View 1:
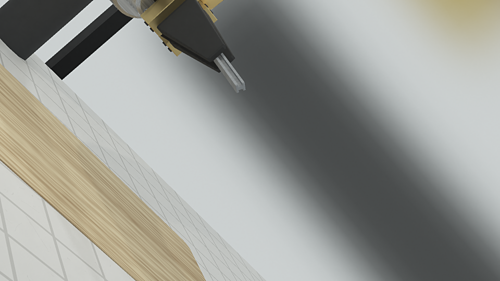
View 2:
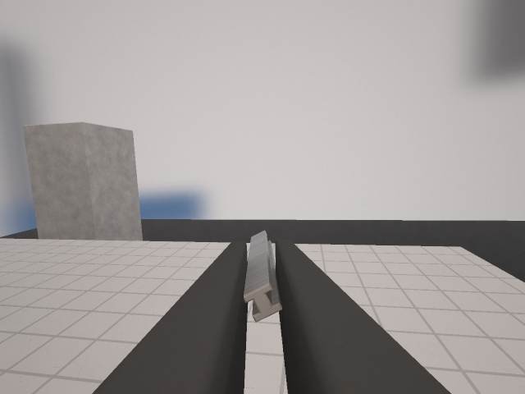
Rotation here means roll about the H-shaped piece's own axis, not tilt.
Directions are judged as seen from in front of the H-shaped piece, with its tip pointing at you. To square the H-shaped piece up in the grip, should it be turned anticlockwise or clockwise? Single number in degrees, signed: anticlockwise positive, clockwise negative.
25
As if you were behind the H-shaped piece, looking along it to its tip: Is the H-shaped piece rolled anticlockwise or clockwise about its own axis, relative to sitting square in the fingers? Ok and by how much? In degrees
25 deg anticlockwise
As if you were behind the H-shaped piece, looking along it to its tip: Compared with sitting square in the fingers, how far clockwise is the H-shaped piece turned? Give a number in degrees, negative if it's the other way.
-25
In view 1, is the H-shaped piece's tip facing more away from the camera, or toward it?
Toward
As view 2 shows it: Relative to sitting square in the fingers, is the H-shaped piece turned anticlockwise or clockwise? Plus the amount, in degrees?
25 deg anticlockwise
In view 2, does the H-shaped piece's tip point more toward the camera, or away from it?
Away
